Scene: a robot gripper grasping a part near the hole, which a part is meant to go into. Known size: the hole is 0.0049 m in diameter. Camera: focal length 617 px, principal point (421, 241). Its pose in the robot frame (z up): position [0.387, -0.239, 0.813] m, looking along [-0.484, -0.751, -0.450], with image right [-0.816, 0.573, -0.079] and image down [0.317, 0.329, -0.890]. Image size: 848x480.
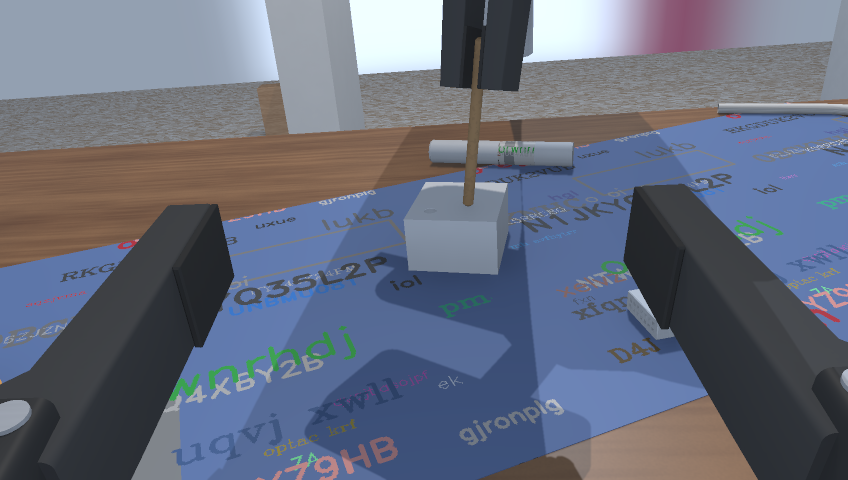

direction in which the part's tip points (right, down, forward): [-0.03, 0.85, 0.52]
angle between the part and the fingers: 18 degrees
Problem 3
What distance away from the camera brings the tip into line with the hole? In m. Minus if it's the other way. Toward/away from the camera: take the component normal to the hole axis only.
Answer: 0.000
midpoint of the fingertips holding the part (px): (479, 89)
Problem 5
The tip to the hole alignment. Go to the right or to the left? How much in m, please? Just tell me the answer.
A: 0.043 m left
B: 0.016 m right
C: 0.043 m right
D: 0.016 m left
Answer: D
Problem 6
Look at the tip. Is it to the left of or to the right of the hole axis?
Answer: right
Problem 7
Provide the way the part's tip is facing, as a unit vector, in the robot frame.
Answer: [0.05, -0.13, -0.99]
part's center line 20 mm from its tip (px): (471, 159)
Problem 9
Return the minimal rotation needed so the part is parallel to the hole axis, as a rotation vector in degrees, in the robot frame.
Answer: [7, 3, 0]
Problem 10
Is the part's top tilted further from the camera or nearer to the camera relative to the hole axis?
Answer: nearer
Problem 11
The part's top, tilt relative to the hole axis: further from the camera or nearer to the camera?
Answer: nearer
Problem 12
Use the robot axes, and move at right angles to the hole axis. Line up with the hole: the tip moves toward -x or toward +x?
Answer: +x
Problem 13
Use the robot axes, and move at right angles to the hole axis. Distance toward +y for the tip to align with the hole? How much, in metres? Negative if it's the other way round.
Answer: -0.009
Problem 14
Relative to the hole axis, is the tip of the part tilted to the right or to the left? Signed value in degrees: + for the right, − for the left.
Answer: -6
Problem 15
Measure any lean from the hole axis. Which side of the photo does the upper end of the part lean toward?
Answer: The right.
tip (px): (467, 204)
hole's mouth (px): (430, 210)
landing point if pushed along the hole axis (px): (468, 207)
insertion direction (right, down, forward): [0.08, 0.89, 0.45]
